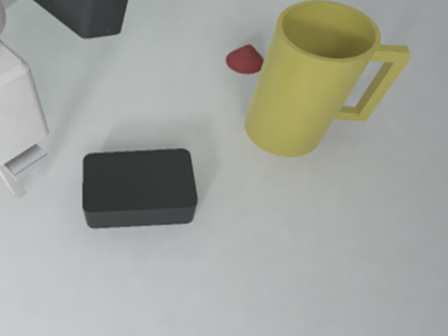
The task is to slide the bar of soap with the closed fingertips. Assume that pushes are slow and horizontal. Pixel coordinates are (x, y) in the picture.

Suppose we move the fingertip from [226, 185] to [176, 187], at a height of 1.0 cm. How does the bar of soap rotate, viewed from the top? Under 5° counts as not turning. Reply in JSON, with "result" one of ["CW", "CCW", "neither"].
{"result": "neither"}
